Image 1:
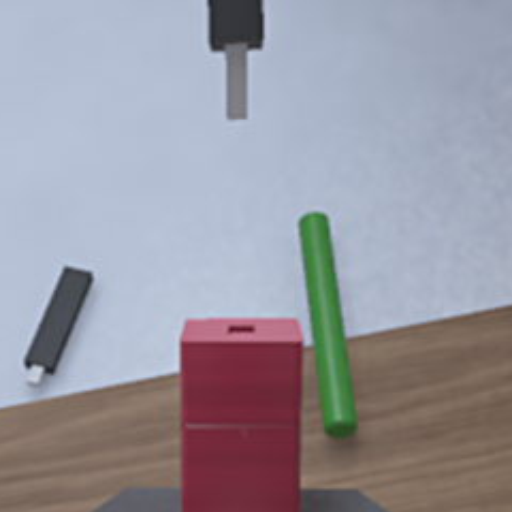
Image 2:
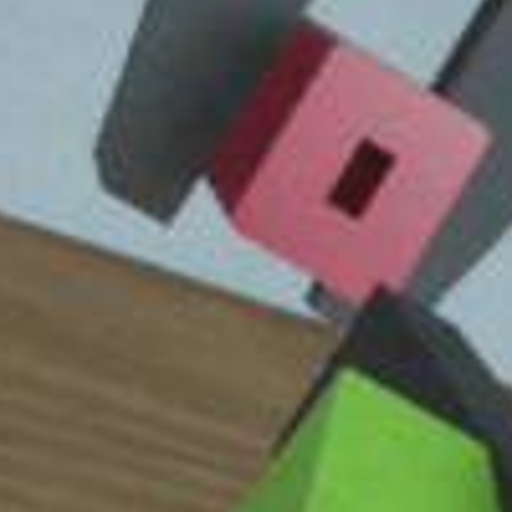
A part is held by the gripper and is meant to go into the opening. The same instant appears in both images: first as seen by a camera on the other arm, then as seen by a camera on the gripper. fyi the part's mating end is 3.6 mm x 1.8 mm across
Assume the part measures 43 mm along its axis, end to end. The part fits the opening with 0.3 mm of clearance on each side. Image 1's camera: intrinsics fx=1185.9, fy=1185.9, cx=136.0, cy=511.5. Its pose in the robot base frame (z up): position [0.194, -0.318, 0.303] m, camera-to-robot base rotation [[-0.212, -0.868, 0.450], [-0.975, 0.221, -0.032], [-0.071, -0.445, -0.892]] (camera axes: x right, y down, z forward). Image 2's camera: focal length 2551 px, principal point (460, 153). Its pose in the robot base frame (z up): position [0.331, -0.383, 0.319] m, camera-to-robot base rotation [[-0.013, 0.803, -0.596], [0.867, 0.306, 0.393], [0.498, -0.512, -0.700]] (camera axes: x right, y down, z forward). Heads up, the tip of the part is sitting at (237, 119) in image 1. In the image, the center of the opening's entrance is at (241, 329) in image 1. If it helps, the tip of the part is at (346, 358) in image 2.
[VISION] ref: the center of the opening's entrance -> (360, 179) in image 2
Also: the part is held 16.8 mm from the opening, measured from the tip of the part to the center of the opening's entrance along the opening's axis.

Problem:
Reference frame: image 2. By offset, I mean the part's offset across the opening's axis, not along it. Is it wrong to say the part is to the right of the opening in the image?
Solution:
Yes
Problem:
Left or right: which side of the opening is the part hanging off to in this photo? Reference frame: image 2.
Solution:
left
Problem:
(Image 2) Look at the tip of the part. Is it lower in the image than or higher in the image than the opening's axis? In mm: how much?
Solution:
6.0 mm lower
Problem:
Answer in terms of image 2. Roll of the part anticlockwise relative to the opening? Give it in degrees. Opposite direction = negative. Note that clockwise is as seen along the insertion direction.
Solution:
0
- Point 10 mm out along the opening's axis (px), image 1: (242, 206)
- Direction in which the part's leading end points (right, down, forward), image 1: [0.04, 0.96, 0.28]
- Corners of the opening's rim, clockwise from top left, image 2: (362, 135), (398, 157), (359, 222), (323, 201)
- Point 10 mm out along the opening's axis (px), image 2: (390, 208)
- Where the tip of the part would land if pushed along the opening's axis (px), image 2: (302, 291)
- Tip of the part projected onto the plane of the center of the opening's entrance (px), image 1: (236, 316)
